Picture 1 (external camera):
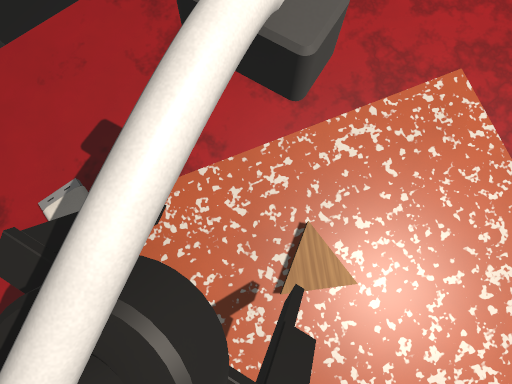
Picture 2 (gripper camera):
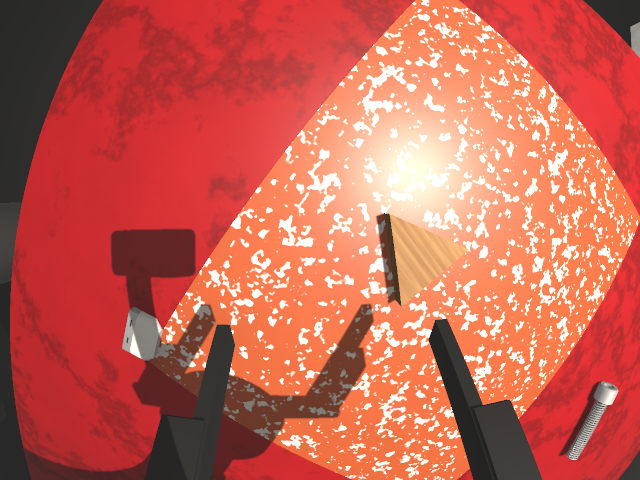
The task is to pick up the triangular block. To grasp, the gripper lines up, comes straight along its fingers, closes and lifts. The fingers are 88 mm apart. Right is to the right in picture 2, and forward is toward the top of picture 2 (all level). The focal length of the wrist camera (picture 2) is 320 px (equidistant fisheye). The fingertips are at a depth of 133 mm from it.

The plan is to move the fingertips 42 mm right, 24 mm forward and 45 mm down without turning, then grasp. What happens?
It slips out as the fingers close.

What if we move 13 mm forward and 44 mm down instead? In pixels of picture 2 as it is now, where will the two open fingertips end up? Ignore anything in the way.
(249, 281) and (405, 279)

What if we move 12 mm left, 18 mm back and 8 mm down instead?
(215, 358) and (398, 357)
